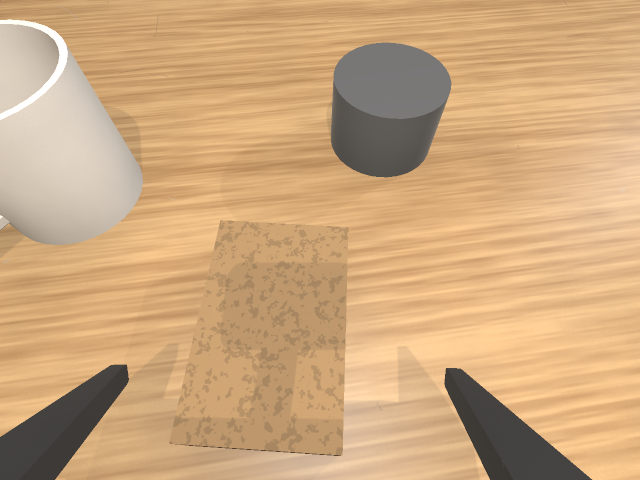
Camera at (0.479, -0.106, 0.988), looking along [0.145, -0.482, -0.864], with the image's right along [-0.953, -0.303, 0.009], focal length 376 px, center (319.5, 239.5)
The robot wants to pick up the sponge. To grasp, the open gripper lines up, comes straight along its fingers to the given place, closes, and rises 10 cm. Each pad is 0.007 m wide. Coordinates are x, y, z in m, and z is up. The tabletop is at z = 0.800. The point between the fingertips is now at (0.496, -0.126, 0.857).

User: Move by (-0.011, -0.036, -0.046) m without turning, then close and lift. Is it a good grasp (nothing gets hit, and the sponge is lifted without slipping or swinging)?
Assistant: No
